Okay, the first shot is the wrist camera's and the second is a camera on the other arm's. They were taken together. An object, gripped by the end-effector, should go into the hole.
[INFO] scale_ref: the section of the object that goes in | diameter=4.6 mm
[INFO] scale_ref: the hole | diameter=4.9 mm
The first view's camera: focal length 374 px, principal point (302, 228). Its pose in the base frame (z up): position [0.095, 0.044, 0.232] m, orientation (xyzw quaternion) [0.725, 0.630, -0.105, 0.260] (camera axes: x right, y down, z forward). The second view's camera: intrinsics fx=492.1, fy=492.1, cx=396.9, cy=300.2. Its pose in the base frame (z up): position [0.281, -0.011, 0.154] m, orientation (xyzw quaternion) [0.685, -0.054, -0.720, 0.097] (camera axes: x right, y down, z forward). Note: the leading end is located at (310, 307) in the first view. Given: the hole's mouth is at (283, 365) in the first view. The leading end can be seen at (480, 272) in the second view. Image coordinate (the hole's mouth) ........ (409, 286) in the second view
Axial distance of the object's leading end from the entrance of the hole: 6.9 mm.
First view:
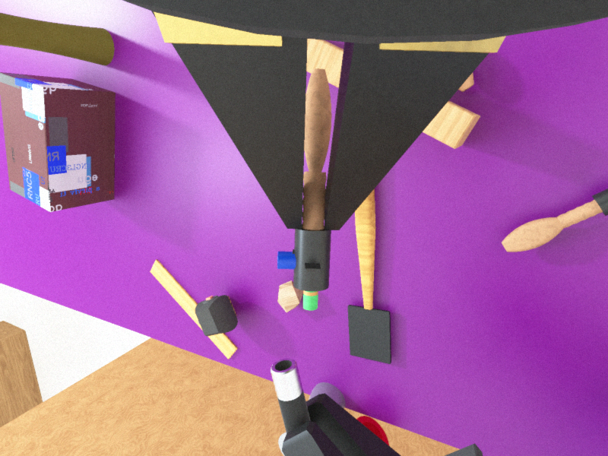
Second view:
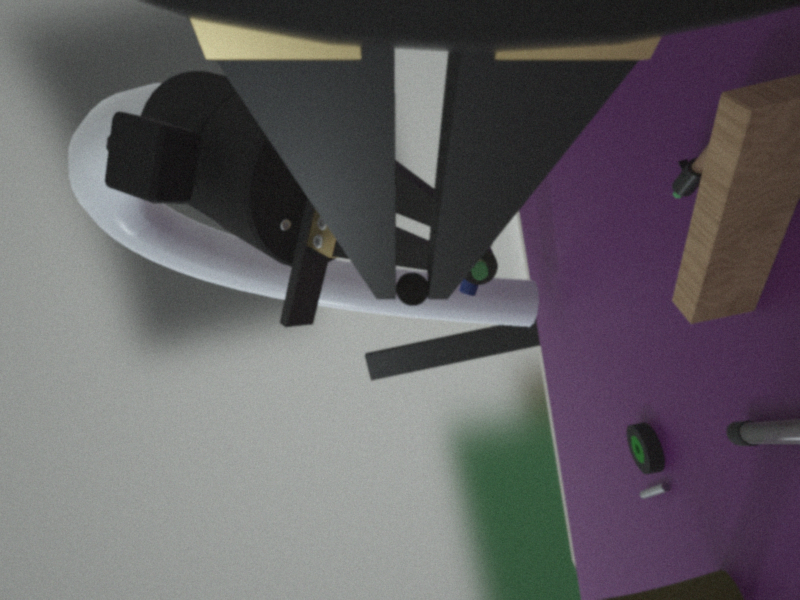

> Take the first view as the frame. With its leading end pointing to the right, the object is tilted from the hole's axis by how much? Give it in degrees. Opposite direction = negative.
-14

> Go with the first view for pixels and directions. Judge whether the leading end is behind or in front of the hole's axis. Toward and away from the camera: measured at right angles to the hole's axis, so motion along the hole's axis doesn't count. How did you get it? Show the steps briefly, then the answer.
Leading end at (310, 307), hole at (283, 365)
Gap along the axis ≈ 6.9 mm
Pushed straight in, it lands at (314, 327)
Its miss has a component of 28.8 px away from the viewer
Scale that way ≈ 1.7 px/mm
Offset = 28.8 / 1.7 = 16.9 mm
Answer: Behind

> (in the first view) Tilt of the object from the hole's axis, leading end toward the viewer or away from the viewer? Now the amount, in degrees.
Toward, 1°

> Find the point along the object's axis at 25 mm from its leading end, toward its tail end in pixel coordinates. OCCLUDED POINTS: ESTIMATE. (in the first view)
(313, 230)

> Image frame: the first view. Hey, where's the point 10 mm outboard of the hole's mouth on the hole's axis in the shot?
(275, 332)

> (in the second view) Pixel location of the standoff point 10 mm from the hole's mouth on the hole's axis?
(409, 285)

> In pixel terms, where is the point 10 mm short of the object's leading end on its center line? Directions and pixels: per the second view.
(478, 265)

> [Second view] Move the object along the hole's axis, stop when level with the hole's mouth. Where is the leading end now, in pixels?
(484, 272)
